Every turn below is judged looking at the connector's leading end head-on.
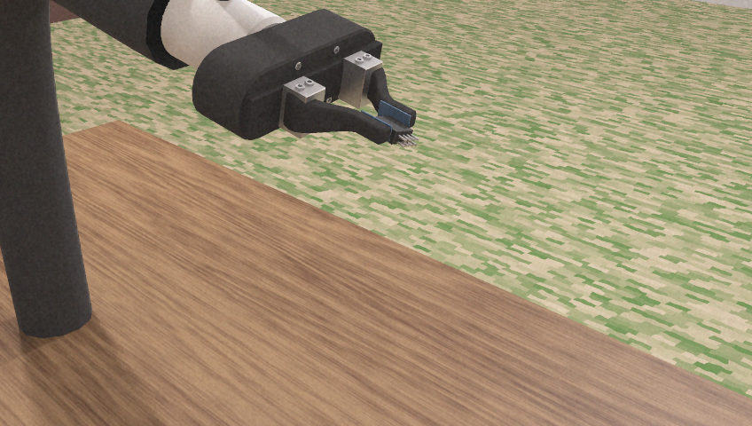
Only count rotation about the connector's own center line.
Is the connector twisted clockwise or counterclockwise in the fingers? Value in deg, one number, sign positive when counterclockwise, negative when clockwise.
-13.7
